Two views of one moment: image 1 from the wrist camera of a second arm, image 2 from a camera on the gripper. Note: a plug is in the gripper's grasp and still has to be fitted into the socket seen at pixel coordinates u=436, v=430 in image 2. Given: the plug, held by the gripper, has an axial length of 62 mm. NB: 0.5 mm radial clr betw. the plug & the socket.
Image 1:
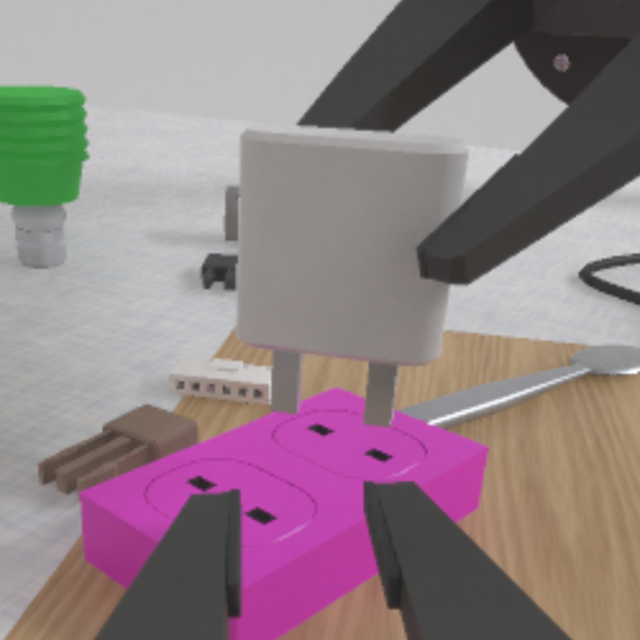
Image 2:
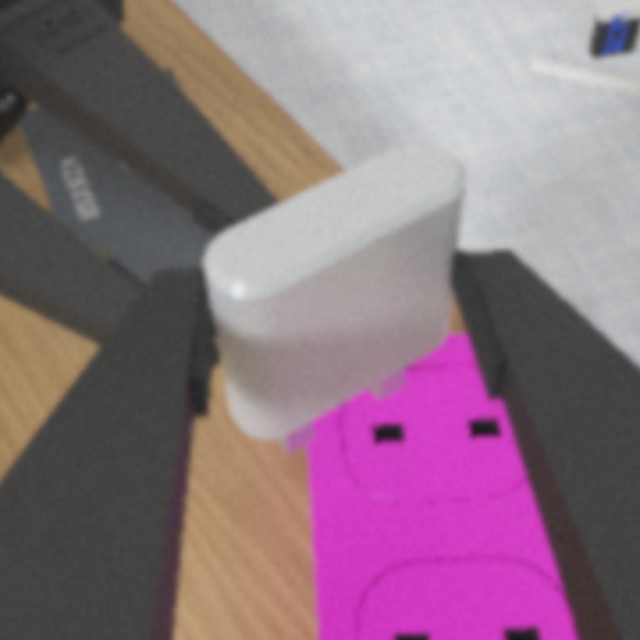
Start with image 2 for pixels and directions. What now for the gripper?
Twist the plug 29.7° clockwise, as seen from its upper end. Shift the plug 0.0204 m to the right and 0.0140 m away from the viewer. Then push it straight in.
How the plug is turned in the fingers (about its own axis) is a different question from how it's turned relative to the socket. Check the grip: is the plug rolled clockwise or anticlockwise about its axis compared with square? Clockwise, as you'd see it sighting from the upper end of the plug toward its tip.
anticlockwise
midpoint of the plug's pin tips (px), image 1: [330, 417]
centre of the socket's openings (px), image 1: [230, 499]
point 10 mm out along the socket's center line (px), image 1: [230, 465]
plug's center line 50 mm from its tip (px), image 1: [348, 198]
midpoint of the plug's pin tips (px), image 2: [341, 414]
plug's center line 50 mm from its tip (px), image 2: [339, 259]
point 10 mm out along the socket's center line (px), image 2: [439, 407]
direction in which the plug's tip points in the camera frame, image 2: [0.05, 0.64, 0.77]
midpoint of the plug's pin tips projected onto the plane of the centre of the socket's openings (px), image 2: [342, 478]
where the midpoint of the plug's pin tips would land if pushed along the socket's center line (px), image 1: [322, 518]
